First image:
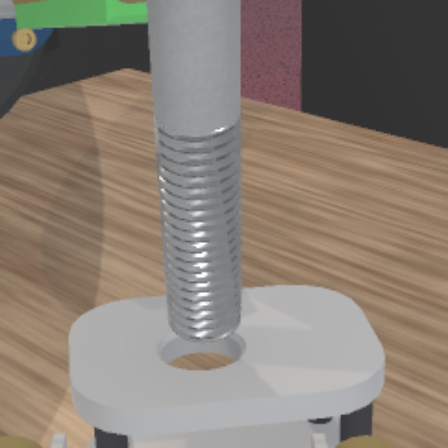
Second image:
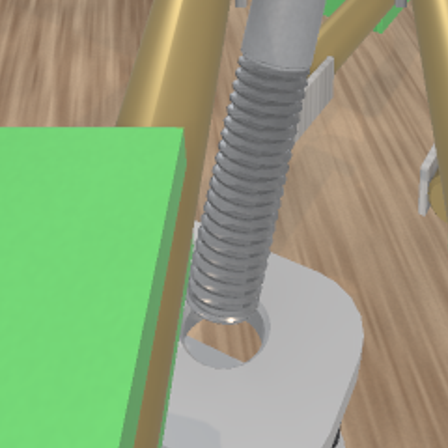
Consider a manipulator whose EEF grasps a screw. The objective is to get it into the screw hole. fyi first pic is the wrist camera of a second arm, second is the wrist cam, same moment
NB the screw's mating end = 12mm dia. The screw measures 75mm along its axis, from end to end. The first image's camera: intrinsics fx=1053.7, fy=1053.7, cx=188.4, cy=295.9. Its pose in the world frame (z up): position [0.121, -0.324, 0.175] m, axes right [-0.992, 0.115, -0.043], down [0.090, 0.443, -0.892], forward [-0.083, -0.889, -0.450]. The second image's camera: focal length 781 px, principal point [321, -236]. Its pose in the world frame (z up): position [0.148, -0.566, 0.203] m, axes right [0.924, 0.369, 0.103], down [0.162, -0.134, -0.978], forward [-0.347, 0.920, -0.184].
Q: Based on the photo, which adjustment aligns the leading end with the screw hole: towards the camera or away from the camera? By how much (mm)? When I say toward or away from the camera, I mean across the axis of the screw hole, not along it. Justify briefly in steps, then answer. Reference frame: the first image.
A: The first image: leading end at [204, 318], screw hole at [201, 347]
The second image: leading end at [220, 300], screw hole at [224, 325]
Let g be the gap along the axis, d the offset away from the first image's camera, and s the offset to the right in the first image
s ≈ 0.7 mm
In the first image it looks 4.5 mm out along the axis: 0.87 g + 0.49 d = 4.5
In the second image it looks 3.1 mm out along the axis: 0.69 g - 0.63 d + 0.36 s = 3.1
Solving: g = 4.8 mm, d = 0.7 mm
So: towards, 0.7 mm
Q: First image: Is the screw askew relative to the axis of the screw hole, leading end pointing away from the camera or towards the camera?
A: away
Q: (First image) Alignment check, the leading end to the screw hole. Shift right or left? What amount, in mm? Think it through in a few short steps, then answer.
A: Leading end at [204, 318], screw hole at [201, 347]
Gap along the axis ≈ 4.8 mm
Pushed straight in, it lands at [205, 344]
Its miss has a component of 4.7 px right
Scale that way ≈ 6.24 px/mm
Offset = 4.7 / 6.24 = 0.8 mm
So: left, 0.8 mm
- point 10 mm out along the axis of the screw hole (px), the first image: [198, 291]
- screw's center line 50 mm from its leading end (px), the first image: [194, 33]
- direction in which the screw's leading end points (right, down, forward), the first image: [0.04, 0.74, 0.68]
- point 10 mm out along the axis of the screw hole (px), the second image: [229, 271]
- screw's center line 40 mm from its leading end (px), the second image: [278, 46]
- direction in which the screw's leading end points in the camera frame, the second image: [-0.22, 0.97, -0.06]
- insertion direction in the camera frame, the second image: [-0.10, 0.98, 0.18]
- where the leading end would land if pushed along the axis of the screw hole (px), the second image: [218, 326]
